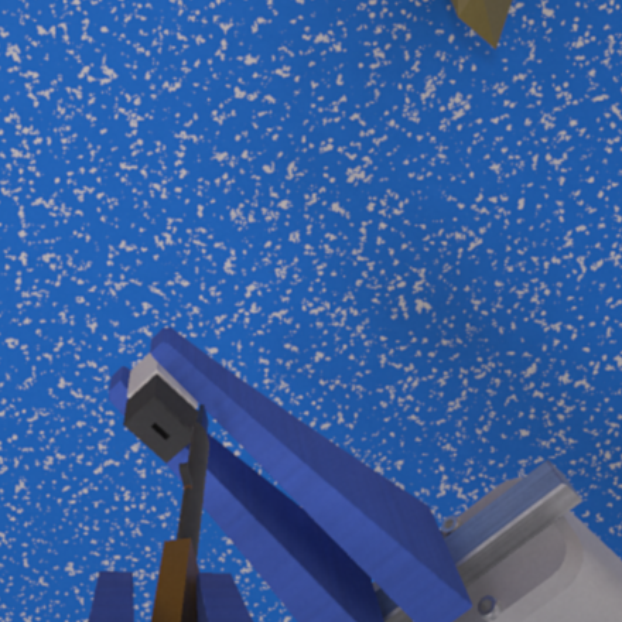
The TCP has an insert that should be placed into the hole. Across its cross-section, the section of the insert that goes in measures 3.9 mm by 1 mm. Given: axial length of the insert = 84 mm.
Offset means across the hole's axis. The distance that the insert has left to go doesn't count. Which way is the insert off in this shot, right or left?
It's off to the right.

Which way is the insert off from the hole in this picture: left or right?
right

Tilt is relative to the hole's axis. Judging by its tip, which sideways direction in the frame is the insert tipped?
Right

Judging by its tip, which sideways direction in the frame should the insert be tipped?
Left

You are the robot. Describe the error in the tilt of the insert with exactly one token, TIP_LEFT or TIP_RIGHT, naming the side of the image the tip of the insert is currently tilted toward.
TIP_RIGHT

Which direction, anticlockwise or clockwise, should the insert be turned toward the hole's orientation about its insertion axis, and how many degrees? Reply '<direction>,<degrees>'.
anticlockwise,32.2

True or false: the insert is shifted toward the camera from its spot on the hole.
True
